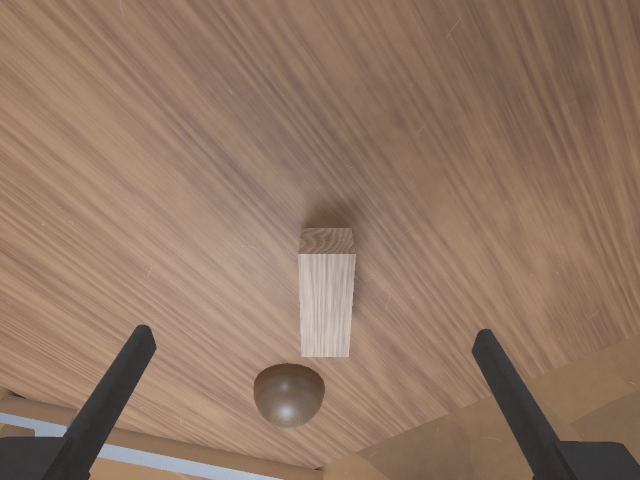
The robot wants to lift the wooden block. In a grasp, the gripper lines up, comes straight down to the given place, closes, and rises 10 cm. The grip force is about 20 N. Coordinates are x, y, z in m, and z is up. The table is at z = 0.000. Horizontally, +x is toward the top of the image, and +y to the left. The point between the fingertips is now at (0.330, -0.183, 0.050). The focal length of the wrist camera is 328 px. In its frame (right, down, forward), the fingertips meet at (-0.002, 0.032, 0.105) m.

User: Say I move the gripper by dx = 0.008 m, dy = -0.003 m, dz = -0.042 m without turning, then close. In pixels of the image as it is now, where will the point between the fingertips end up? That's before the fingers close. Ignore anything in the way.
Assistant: (323, 248)

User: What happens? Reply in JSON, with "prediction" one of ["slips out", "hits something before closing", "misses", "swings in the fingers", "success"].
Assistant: {"prediction": "success"}
